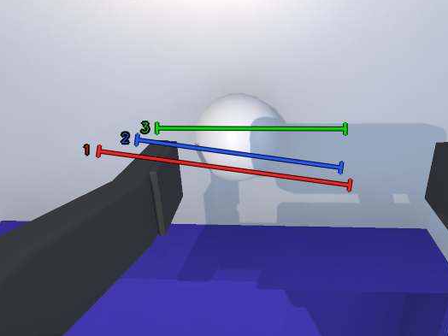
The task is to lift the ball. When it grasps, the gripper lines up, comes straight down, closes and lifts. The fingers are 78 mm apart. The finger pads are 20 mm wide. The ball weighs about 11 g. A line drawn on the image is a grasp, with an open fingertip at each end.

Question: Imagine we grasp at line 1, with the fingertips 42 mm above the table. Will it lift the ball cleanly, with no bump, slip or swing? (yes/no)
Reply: no
